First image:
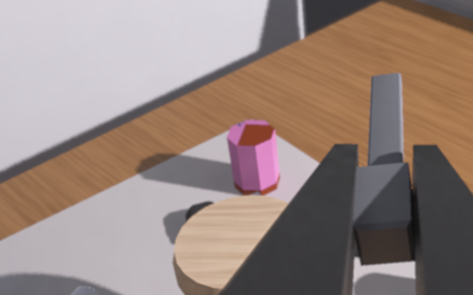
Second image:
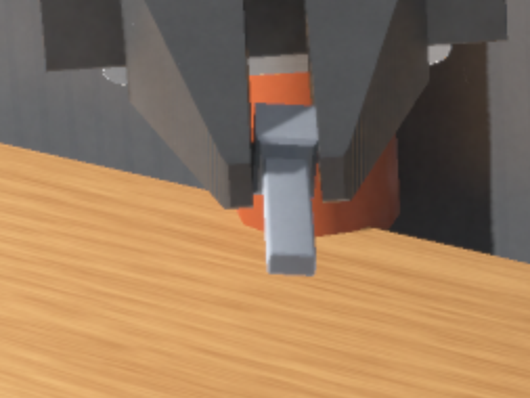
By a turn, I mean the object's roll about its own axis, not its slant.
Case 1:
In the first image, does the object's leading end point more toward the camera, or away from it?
away

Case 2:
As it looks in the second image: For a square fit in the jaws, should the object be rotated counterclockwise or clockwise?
counterclockwise

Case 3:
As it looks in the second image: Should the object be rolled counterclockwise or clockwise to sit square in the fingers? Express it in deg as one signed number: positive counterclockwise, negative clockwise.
8
